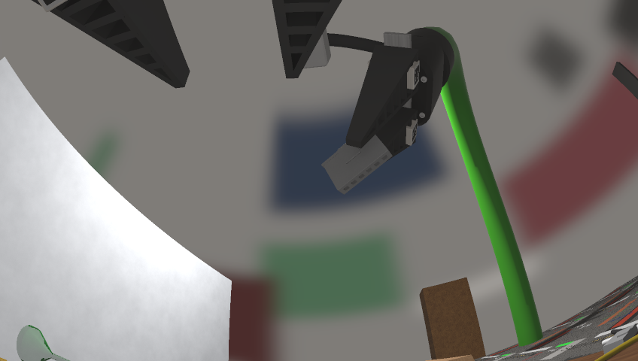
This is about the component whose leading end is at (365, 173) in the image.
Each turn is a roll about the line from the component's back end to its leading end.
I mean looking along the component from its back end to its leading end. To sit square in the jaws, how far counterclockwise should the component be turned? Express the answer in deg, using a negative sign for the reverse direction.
28
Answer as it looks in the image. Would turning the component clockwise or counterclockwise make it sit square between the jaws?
clockwise
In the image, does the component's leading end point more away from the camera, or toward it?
toward
